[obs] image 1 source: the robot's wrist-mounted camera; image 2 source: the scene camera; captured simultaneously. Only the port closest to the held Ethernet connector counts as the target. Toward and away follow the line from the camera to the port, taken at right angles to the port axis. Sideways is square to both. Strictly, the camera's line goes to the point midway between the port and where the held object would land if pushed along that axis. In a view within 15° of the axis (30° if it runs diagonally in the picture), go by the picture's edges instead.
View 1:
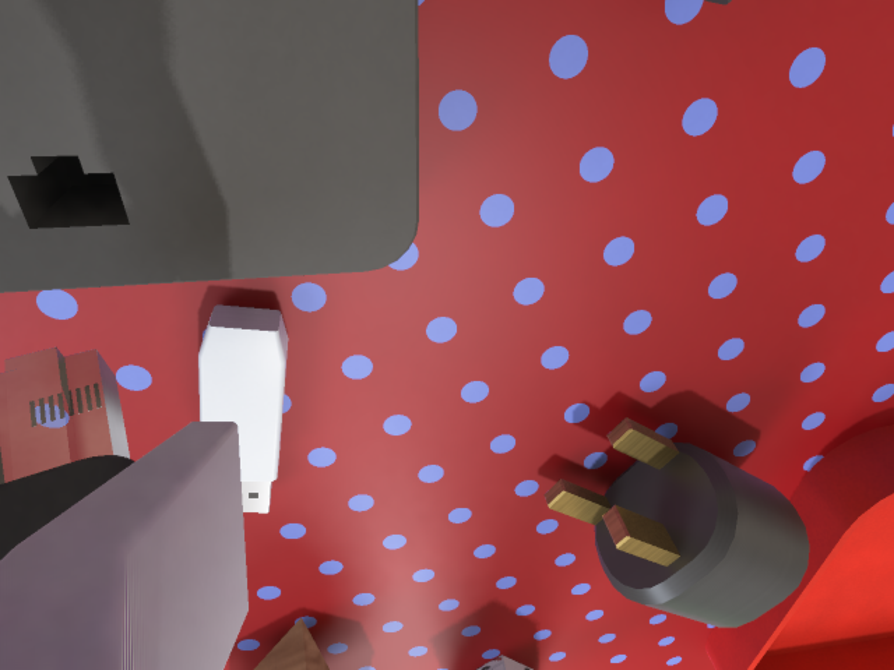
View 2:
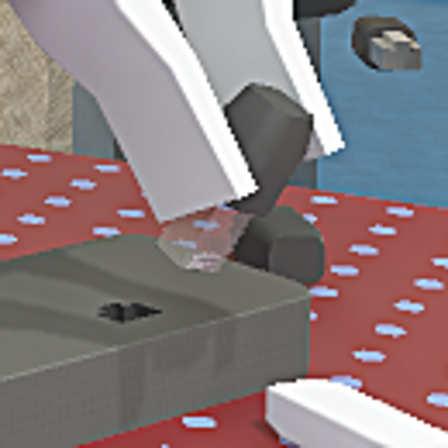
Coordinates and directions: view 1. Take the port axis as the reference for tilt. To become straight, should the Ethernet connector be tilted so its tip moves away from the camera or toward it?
It should be tilted so its tip moves away from the camera.

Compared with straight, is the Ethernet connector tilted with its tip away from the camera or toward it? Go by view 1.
It's tilted with its tip toward the camera.

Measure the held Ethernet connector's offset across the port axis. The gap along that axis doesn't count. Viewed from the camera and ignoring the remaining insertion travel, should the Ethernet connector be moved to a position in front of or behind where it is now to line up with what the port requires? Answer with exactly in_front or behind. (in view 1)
in_front

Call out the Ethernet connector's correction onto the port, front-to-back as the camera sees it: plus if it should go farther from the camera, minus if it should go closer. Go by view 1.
-12.8 mm

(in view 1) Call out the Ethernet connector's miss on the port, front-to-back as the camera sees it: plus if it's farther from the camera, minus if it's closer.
+12.8 mm

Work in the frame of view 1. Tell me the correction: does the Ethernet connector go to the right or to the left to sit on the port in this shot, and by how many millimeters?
To the left, 9.3 millimeters

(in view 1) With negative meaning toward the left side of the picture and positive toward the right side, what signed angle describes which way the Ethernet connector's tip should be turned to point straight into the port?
+27°

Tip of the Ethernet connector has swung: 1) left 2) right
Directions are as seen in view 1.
1

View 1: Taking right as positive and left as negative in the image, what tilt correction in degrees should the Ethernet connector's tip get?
27°
